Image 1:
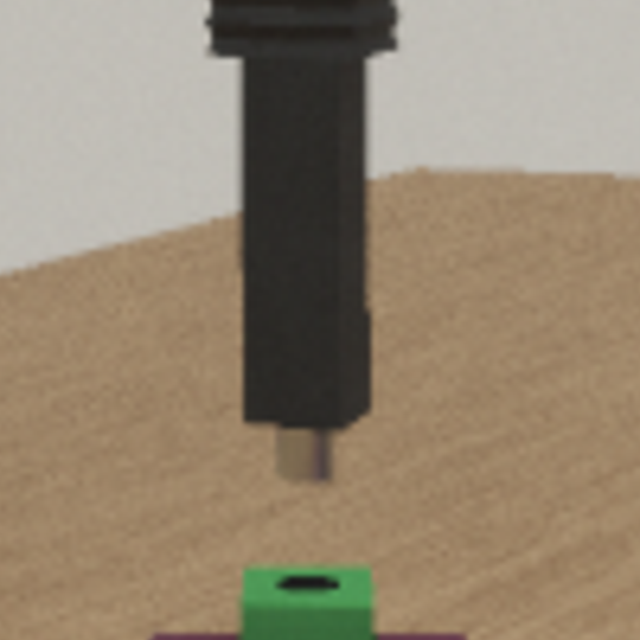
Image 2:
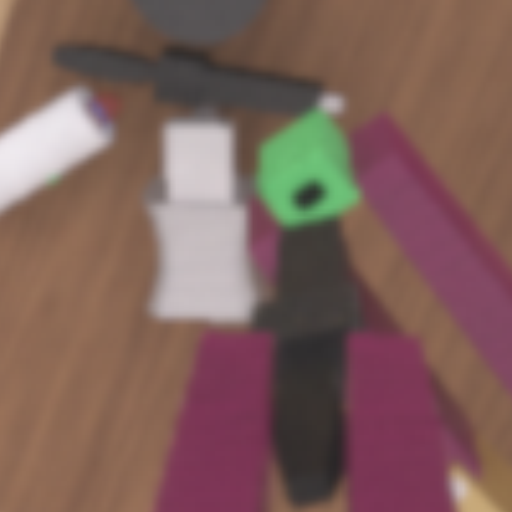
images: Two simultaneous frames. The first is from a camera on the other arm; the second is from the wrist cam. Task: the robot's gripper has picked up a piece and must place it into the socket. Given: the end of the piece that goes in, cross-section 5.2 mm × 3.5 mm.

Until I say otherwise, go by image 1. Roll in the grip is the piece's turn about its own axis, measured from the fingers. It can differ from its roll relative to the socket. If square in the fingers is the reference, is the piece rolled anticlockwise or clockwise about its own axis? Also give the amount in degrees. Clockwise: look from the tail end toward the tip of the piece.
Can't tell exactly from this view: somewhere between 4° anticlockwise and 42° anticlockwise. A closer look or another angle would help.
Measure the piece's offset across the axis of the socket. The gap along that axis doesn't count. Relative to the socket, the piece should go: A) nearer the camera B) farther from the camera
B
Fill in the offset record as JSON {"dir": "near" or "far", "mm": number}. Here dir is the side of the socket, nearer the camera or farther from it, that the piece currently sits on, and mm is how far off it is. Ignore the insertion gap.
{"dir": "near", "mm": 2}
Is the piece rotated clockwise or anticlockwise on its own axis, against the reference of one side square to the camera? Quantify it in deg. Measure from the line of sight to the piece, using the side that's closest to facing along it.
Hard to tell from this view: probably between 36° clockwise and 17° anticlockwise. I'd look again from closer, or from another side.
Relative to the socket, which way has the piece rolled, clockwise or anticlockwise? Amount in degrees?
Hard to tell from this view: probably between 54° clockwise and 16° clockwise. I'd look again from closer, or from another side.
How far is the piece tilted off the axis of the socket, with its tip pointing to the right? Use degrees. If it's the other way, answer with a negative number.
0
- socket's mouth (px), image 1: [307, 583]
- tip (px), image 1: [307, 478]
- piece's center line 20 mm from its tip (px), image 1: [306, 262]
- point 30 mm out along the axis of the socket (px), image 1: [307, 268]
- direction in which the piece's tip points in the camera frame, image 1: [0.01, 0.98, 0.19]
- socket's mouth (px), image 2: [308, 195]
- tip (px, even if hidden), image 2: [315, 228]
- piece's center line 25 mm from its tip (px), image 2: [313, 291]
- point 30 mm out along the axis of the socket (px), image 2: [307, 265]
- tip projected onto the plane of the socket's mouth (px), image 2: [315, 204]
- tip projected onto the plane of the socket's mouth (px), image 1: [307, 590]
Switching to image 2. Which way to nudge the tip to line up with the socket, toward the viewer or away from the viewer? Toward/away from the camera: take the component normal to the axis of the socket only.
toward
